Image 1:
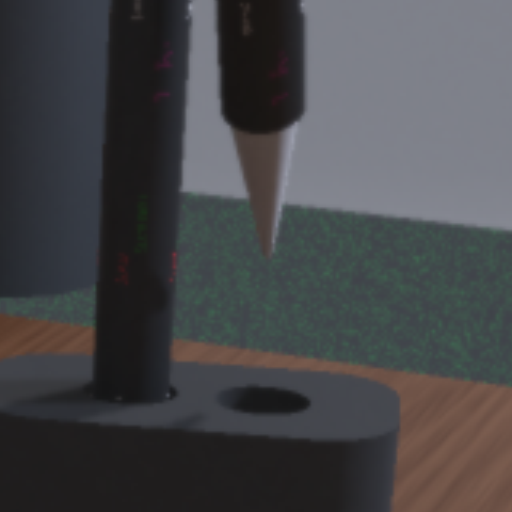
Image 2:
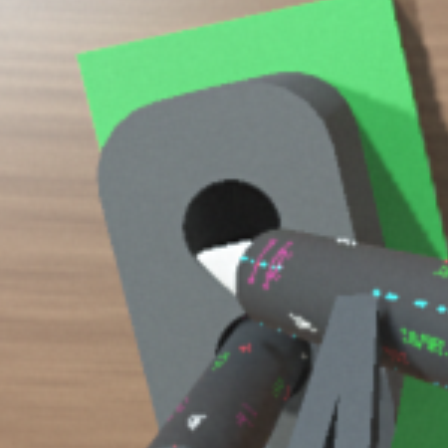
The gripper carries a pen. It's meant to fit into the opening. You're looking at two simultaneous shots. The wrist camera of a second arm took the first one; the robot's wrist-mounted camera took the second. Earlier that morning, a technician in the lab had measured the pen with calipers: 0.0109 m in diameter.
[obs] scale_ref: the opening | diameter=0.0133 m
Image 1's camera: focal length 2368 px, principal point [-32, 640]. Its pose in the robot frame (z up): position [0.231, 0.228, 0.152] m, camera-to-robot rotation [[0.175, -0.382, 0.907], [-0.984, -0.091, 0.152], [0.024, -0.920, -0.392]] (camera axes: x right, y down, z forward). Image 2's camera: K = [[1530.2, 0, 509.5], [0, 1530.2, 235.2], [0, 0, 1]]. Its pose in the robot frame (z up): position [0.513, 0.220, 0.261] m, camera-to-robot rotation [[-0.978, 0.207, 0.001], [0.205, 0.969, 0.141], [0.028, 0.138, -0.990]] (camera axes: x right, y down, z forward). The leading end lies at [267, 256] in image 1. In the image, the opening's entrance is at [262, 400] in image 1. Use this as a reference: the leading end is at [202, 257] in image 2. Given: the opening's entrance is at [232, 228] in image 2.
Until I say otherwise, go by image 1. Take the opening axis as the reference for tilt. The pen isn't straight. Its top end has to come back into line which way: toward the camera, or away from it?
away

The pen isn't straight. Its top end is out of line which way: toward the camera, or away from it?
toward

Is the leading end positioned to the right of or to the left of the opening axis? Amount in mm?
0.7 mm left

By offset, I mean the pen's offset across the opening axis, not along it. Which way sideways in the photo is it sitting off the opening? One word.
left

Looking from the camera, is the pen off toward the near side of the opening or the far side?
Far side

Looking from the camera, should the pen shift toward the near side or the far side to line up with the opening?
Near side

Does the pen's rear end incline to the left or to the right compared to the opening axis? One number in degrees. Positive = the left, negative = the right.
+5

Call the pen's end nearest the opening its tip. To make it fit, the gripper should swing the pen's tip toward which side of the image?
Left
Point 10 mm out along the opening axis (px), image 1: [267, 330]
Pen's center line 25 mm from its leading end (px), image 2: [280, 278]
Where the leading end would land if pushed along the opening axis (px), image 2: [228, 234]
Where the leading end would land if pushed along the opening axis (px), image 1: [257, 398]
